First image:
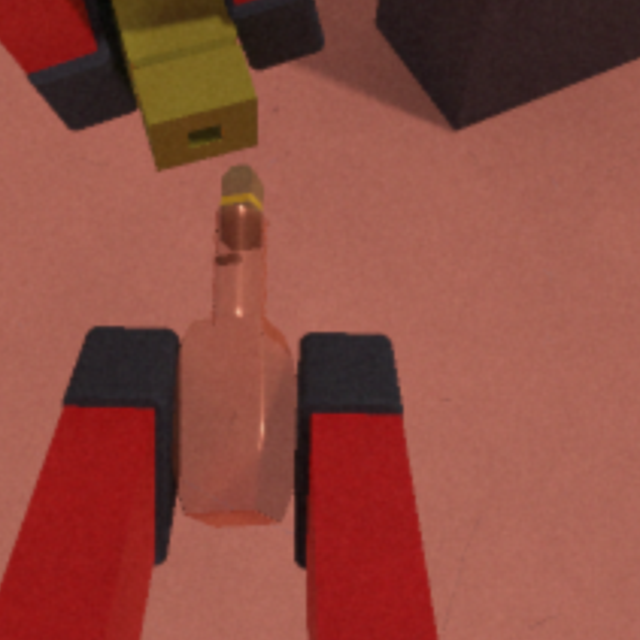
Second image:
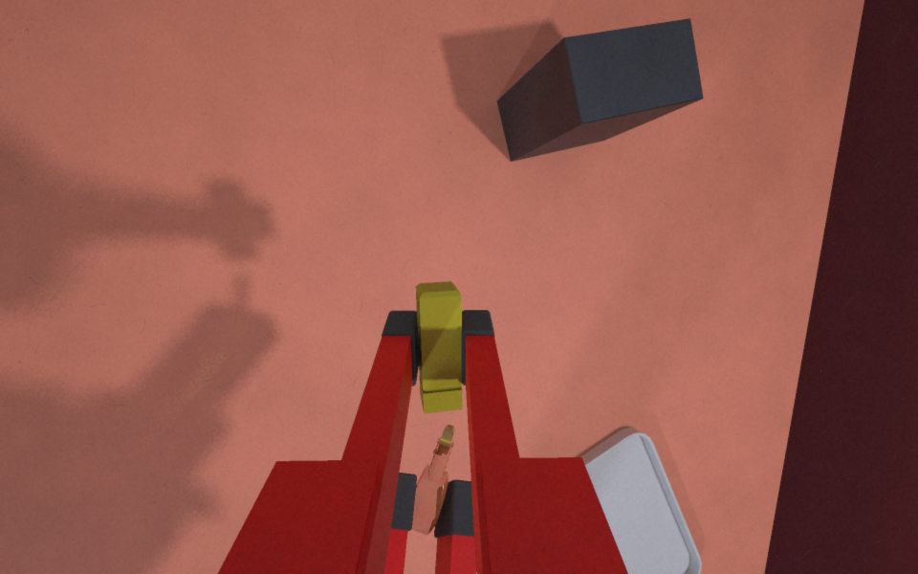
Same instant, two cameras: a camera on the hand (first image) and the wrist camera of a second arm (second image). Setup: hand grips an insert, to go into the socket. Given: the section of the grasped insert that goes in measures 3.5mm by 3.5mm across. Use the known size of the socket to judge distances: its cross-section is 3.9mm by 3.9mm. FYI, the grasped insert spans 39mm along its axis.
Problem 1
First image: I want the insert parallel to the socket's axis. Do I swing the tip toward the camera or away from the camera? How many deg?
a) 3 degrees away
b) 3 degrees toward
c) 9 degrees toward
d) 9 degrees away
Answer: b

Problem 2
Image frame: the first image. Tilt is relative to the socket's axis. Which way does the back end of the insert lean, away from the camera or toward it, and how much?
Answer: Toward the camera, 3 degrees.

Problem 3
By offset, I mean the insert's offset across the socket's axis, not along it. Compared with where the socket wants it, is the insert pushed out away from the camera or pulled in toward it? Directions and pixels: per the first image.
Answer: Pulled in

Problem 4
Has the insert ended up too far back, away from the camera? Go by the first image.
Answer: No

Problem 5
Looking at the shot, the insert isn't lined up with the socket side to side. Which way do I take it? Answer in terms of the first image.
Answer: Left

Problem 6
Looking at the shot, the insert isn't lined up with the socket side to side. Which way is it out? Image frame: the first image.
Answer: Right

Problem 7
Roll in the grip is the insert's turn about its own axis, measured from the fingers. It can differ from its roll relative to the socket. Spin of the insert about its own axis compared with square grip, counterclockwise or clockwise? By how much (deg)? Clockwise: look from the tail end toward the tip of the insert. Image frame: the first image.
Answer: Hard to tell from this view: probably between 6 degrees counterclockwise and 48 degrees counterclockwise. I'd look again from closer, or from another side.

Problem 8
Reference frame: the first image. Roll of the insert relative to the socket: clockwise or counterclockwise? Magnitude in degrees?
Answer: Can't tell exactly from this view: somewhere between 13 degrees clockwise and 28 degrees counterclockwise. I'd look again from closer, or from another side.

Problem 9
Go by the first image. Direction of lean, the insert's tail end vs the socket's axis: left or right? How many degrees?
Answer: left, 17 degrees
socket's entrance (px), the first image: (205, 136)
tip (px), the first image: (242, 168)
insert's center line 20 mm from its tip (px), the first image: (238, 340)
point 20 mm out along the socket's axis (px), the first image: (253, 293)
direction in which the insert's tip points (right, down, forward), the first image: [0.01, -0.93, 0.36]
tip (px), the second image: (450, 426)
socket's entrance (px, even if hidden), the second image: (440, 401)
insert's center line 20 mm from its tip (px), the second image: (434, 477)
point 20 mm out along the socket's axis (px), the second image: (441, 452)
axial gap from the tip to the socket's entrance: 7.1 mm
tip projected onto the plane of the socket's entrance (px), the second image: (450, 407)
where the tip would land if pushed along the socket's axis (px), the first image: (225, 113)
